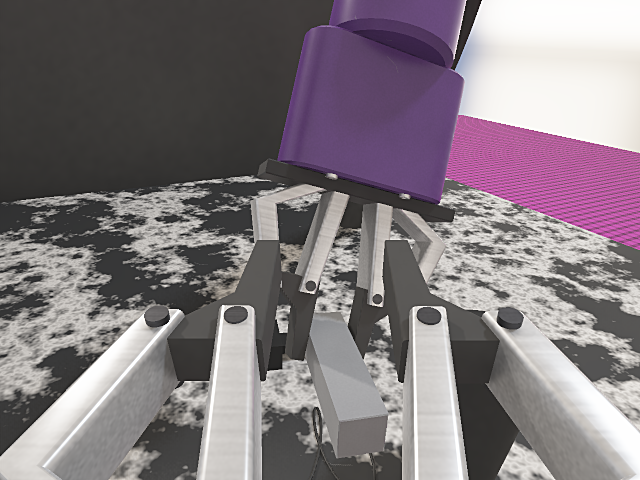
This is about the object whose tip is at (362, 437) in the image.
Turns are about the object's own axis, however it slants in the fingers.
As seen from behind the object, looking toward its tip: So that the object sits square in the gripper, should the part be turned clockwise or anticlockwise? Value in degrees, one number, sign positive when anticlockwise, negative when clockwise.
16
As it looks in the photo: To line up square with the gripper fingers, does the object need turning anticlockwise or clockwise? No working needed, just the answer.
Clockwise
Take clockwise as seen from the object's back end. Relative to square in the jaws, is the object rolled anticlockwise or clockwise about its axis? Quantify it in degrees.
16 degrees clockwise
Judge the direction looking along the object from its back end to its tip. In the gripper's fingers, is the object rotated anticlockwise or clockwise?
Clockwise
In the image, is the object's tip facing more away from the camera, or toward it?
Toward
